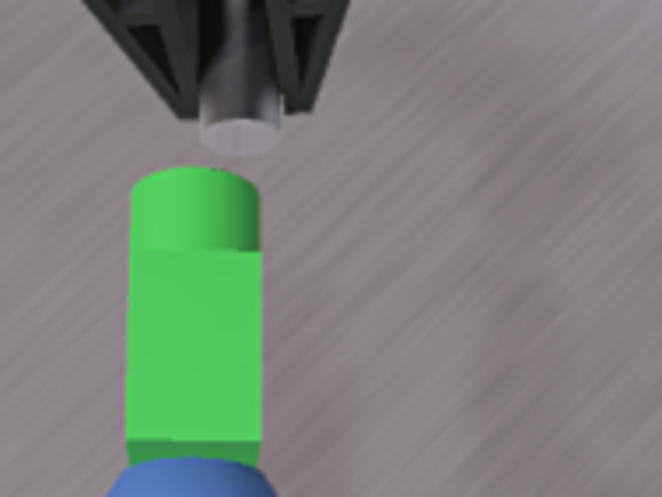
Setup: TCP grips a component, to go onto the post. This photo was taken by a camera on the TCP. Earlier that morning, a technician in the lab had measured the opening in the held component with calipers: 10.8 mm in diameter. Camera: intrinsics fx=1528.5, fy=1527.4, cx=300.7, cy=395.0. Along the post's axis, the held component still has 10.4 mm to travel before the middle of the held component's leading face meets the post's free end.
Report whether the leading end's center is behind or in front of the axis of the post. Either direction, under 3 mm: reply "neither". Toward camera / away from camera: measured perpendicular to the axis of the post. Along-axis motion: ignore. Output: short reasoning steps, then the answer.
Leading end at (196, 195), post at (240, 138)
Gap along the axis ≈ 10.4 mm
Pushed straight on, it lands at (195, 114)
Its miss has a component of 23.9 px toward the viewer
Scale that way ≈ 3.86 px/mm
Offset = 23.9 / 3.86 = 6.2 mm
Answer: in front
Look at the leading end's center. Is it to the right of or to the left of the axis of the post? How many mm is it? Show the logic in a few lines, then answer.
Leading end at (196, 195), post at (240, 138)
Gap along the axis ≈ 10.4 mm
Pushed straight on, it lands at (195, 114)
Its miss has a component of 44.5 px to the left
Scale that way ≈ 8.34 px/mm
Offset = 44.5 / 8.34 = 5.3 mm
Answer: left, 5.3 mm
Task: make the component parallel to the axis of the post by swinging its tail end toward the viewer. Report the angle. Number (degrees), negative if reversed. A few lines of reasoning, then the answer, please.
Leading end at (196, 195)
30 mm back along its center line: (193, 442)
If it were straight, that would be at (198, 444)
The difference has a component of 2.5 px toward the viewer
At about 2.42 px/mm, that's 2.5 / 2.42 = 1.0 mm
Its tail end leans asin(1.0 / 30) = 2° that way, so its leading end points away from the viewer
Answer: -2
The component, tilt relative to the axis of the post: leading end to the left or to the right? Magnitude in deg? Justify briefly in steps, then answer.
Leading end at (196, 195)
30 mm back along its center line: (193, 442)
If it were straight, that would be at (198, 444)
The difference has a component of 4.7 px to the left
At about 9.12 px/mm, that's 4.7 / 9.12 = 0.5 mm
Its tail end leans asin(0.5 / 30) = 1° that way, so its leading end points to the right
Answer: right, 1 degree
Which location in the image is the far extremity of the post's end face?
(240, 156)
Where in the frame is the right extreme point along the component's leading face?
(260, 196)
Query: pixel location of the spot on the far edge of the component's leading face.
(197, 223)
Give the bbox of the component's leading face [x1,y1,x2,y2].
[131, 165, 260, 223]
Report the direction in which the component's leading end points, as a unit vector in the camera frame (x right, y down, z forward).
[-0.01, -0.94, 0.33]
